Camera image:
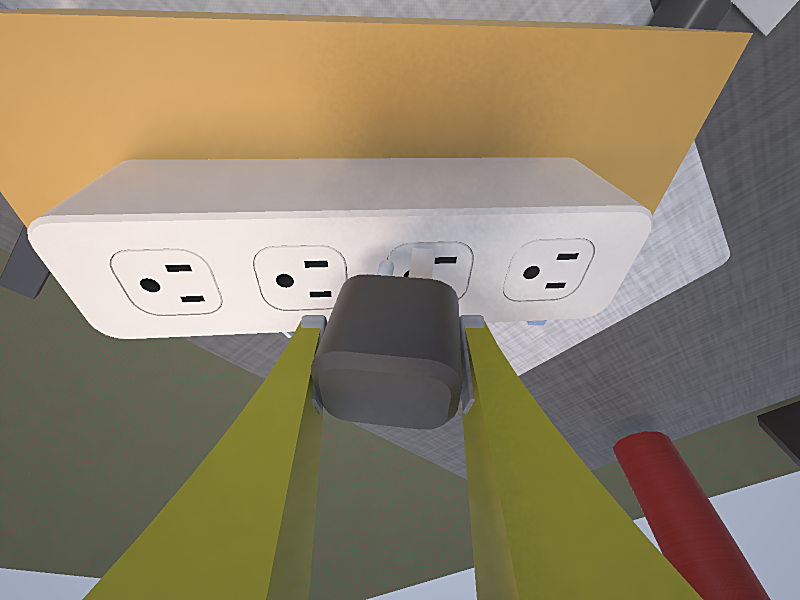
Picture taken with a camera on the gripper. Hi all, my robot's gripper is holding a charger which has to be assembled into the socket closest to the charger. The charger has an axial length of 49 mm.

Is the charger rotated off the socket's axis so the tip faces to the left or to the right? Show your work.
Tip at [405, 266]
30 mm back along its center line: [394, 335]
If it were straight, that would be at [419, 337]
The difference has a component of 23.9 px to the left
At about 4.06 px/mm, that's 23.9 / 4.06 = 5.9 mm
Its rear end leans asin(5.9 / 30) = 11° that way, so its tip points to the right
So: Right

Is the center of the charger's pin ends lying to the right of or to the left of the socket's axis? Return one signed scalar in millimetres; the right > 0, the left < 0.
-6.6

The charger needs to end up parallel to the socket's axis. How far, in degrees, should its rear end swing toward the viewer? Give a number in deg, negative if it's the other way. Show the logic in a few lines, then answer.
Tip at [405, 266]
30 mm back along its center line: [394, 335]
If it were straight, that would be at [419, 337]
The difference has a component of 5.2 px toward the viewer
At about 2.79 px/mm, that's 5.2 / 2.79 = 1.9 mm
Its rear end leans asin(1.9 / 30) = 4° that way, so its tip points away from the viewer
So: -4

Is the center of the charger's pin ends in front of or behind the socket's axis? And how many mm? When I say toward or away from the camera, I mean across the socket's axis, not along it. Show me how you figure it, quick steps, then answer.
Tip at [405, 266], socket at [428, 276]
Gap along the axis ≈ 5.7 mm
Pushed straight in, it lands at [403, 256]
Its miss has a component of 25.2 px toward the viewer
Scale that way ≈ 2.4 px/mm
Offset = 25.2 / 2.4 = 10.5 mm
So: In front, 10.5 mm

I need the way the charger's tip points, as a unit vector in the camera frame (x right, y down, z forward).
[0.12, -0.62, 0.78]
